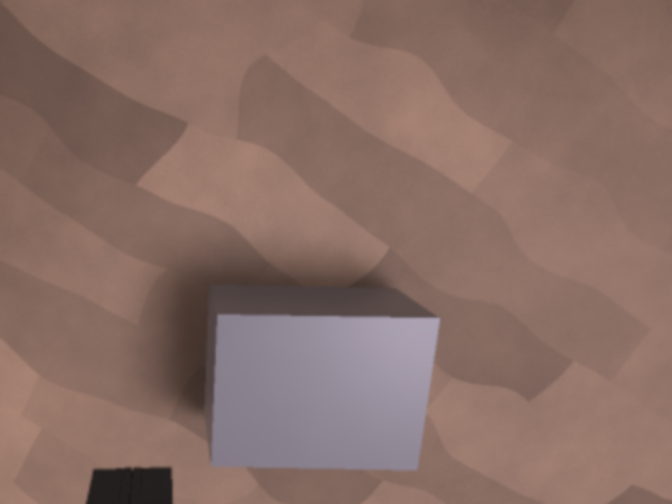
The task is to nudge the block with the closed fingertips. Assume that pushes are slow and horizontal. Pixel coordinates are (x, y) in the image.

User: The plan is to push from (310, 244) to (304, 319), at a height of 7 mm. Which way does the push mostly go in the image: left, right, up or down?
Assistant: down

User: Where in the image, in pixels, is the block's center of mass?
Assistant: (307, 372)

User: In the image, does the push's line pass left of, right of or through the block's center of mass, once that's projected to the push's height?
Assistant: Through it

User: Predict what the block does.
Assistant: It slides along with almost no turn.
